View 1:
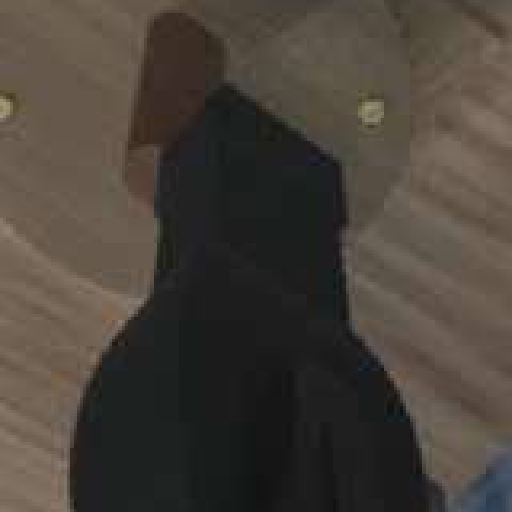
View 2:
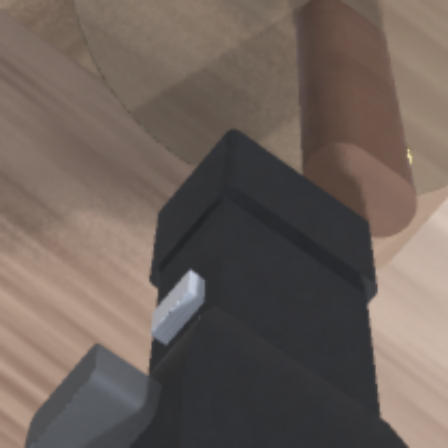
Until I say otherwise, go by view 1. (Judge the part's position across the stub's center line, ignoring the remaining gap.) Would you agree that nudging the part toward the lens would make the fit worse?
Yes

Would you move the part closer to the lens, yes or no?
No

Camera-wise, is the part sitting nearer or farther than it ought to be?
nearer

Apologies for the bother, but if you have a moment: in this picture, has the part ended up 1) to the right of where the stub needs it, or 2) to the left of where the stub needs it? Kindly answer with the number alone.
1

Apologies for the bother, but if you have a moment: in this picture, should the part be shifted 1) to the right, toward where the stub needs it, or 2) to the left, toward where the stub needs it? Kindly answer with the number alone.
2
